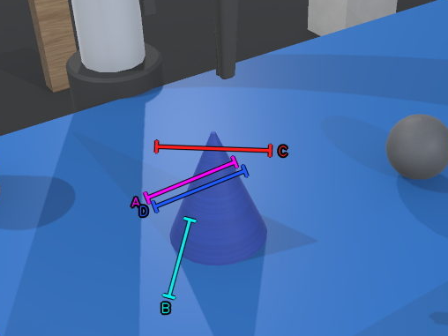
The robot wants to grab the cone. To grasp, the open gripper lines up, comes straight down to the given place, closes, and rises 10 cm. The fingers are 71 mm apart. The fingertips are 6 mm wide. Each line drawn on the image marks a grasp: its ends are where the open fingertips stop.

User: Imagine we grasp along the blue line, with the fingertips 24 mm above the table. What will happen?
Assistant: A finger catches its edge, and pushes it aside.
